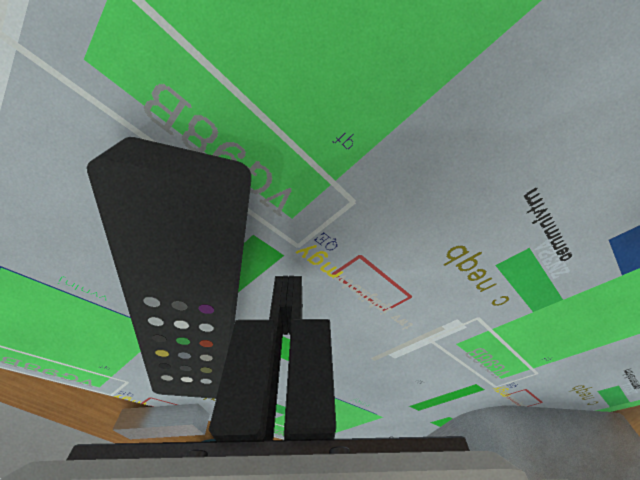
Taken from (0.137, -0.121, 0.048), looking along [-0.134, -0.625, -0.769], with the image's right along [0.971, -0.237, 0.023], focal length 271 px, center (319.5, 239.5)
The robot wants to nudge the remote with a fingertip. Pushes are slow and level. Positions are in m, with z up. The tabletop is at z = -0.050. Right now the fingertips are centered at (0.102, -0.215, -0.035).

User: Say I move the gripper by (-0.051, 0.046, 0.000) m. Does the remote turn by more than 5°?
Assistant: Yes

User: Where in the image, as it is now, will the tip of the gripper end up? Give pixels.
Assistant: (129, 239)
